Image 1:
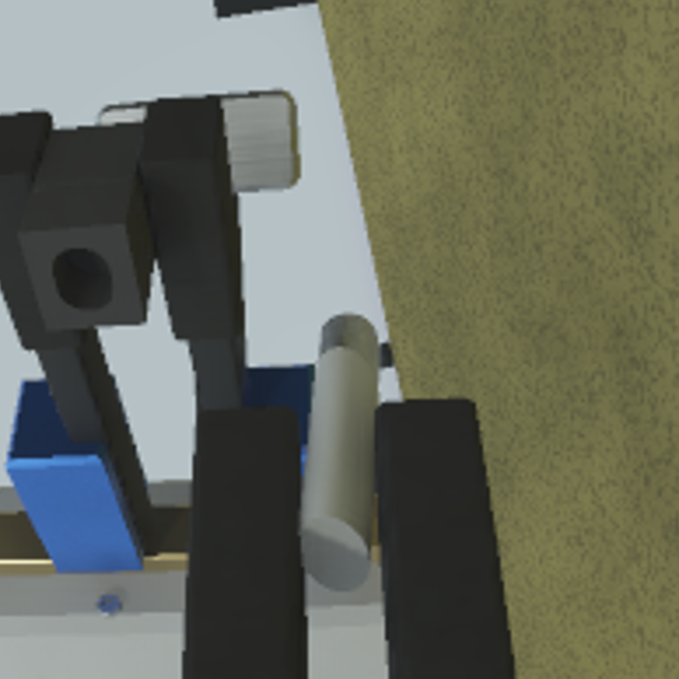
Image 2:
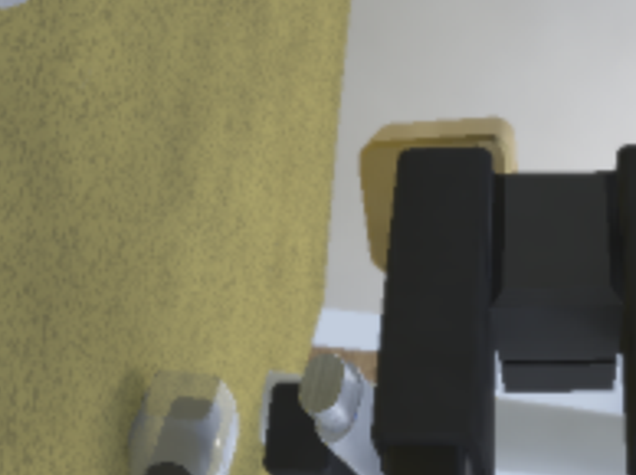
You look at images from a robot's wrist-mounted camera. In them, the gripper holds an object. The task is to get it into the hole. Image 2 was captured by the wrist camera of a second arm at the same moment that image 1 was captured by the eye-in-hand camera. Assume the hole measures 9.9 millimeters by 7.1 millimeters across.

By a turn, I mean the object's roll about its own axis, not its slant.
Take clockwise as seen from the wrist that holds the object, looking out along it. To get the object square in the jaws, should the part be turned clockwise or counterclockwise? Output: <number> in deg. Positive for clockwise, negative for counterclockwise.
8
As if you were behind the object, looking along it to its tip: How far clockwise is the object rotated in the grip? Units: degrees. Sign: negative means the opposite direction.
-8
